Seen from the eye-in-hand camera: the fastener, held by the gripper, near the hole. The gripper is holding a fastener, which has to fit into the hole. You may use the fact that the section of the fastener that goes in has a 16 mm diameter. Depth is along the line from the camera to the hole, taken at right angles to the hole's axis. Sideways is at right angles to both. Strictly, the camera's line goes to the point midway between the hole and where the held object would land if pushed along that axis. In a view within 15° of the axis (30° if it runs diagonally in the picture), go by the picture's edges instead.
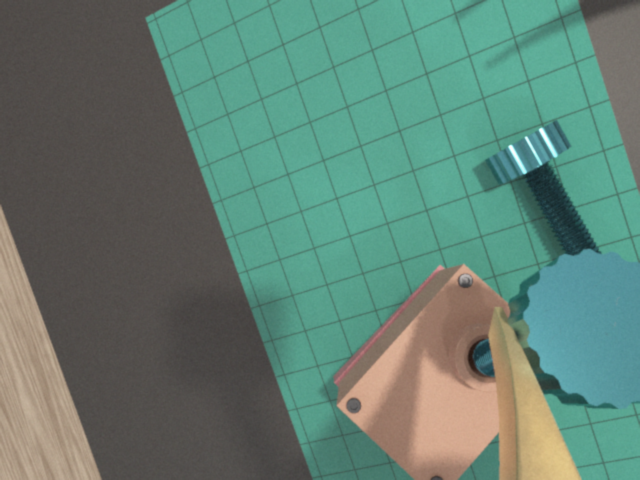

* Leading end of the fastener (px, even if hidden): (491, 358)
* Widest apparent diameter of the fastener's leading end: 36 px
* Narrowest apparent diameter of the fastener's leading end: 33 px
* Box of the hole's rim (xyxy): [468, 339, 507, 378]
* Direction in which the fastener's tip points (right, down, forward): [0.02, 0.31, 0.95]
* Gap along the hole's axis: 3.9 mm
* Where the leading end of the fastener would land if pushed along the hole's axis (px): (488, 356)

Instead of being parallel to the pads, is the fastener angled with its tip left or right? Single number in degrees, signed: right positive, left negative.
0

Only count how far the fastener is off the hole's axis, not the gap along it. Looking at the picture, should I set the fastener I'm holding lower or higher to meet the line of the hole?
lower

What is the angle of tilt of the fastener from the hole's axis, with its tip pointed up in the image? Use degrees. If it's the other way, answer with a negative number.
-11
